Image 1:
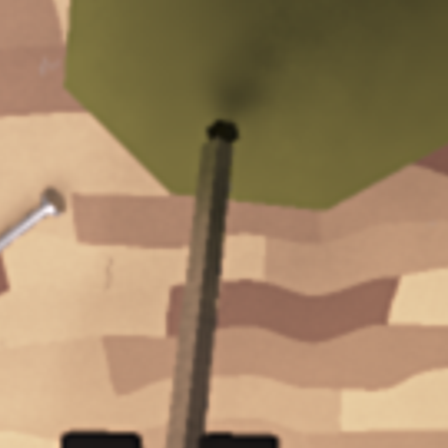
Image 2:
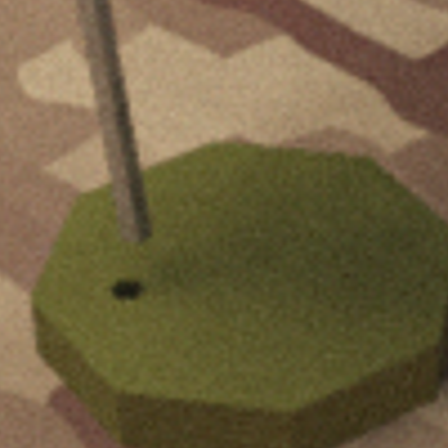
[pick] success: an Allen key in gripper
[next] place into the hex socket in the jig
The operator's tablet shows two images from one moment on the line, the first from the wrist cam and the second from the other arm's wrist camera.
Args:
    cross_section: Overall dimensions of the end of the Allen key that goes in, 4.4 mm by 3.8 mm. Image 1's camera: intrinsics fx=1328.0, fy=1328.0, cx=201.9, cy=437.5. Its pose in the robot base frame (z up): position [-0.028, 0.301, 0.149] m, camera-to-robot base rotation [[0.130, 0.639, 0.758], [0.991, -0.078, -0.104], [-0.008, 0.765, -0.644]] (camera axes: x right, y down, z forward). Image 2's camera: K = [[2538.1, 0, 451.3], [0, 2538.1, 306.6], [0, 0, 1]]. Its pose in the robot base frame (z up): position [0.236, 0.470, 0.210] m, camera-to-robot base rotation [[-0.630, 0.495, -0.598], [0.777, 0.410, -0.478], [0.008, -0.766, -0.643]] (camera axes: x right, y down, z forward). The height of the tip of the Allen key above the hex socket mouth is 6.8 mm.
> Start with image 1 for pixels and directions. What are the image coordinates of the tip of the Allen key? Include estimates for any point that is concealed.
(217, 150)
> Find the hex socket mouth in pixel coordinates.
(222, 133)
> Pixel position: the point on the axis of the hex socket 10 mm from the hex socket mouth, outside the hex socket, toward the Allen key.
(222, 184)
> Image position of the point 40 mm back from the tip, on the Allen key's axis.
(189, 408)
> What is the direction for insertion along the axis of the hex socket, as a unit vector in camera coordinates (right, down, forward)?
[0.01, -0.77, 0.64]
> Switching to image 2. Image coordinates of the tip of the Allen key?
(137, 234)
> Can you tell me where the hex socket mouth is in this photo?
(128, 289)
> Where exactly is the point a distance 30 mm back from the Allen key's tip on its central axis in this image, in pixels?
(97, 25)
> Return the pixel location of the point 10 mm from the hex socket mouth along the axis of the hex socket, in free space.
(121, 225)
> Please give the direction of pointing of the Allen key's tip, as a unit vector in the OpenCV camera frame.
[0.07, 0.78, 0.62]
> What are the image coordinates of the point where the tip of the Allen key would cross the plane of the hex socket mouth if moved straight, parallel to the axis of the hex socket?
(141, 277)
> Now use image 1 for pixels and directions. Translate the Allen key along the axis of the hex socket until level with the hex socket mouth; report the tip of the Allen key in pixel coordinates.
(217, 116)
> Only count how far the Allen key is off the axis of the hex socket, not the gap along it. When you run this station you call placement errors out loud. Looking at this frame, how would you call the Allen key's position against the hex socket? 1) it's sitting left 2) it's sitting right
1
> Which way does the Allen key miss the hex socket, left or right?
left
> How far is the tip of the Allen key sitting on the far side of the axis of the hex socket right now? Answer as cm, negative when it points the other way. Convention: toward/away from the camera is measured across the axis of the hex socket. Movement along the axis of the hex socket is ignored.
-0.26
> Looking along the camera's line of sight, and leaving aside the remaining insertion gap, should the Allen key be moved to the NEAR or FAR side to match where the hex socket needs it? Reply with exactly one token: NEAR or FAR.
FAR
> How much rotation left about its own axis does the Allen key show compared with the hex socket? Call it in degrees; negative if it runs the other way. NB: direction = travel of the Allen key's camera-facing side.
-15.5
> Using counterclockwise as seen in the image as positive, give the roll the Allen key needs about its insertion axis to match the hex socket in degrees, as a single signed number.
15.5
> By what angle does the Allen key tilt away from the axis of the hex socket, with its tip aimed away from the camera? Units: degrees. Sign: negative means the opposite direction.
-2.5
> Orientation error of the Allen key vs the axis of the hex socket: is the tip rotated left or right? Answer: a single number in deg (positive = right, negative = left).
+4.2
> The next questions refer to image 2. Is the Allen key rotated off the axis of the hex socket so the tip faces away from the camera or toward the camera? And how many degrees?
toward, 2.0°
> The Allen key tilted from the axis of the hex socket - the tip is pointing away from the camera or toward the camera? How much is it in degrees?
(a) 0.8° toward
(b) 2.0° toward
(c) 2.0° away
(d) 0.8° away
b
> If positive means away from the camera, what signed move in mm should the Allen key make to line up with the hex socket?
-2.0 mm
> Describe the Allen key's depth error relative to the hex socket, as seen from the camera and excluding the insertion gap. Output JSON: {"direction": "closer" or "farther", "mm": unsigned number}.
{"direction": "farther", "mm": 2.0}
